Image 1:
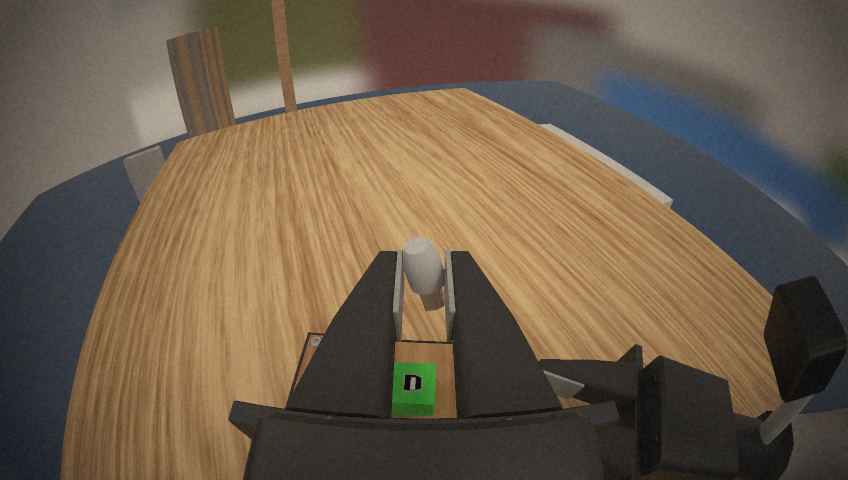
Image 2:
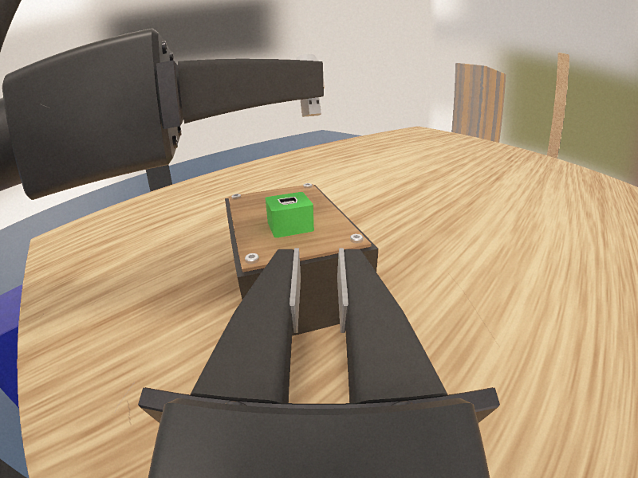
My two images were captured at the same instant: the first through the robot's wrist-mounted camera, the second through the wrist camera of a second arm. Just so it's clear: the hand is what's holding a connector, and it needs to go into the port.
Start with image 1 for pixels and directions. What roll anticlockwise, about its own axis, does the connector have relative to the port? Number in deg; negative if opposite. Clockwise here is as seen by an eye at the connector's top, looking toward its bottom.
3
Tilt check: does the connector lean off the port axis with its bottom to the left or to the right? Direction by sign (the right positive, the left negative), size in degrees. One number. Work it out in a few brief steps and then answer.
Bottom at (435, 302)
20 mm back along its center line: (422, 265)
If it were straight, that would be at (436, 263)
The difference has a component of 13.7 px to the left
At about 2.96 px/mm, that's 13.7 / 2.96 = 4.6 mm
Its top leans asin(4.6 / 20) = 13° that way, so its bottom points to the right
Answer: 13
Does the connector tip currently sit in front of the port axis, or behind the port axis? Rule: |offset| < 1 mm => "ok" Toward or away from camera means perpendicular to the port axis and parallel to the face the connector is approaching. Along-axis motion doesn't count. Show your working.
Image 1: bottom at (435, 302), port at (412, 382)
Image 2: bottom at (312, 115), port at (288, 200)
Let g be the gap along the axis, d the offset away from image 1's camera, and s the offset to the right in image 1
s ≈ 9.4 mm
In image 1 it looks 29.8 mm out along the axis: 0.45 g + 0.89 d - 0.06 s = 29.8
In image 2 it looks 39.0 mm out along the axis: 0.93 g + 0.1 d - 0.36 s = 39.0
Solving: g = 44.3 mm, d = 11.7 mm
Answer: Behind
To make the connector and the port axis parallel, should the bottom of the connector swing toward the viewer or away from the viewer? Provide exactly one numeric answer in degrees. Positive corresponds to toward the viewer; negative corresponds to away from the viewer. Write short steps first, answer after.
Bottom at (435, 302)
20 mm back along its center line: (422, 265)
If it were straight, that would be at (436, 263)
The difference has a component of 0.1 px toward the viewer
At about 2.03 px/mm, that's 0.1 / 2.03 = 0.0 mm
Its top leans asin(0.0 / 20) = 0° that way
Answer: 0
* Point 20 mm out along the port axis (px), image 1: (411, 361)
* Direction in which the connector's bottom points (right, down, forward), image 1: [0.23, 0.75, 0.62]
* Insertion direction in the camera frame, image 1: [0.00, 0.78, 0.63]
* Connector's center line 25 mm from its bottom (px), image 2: (306, 64)
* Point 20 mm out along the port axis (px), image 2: (285, 163)
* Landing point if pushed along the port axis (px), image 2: (315, 203)
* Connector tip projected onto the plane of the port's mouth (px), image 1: (432, 361)
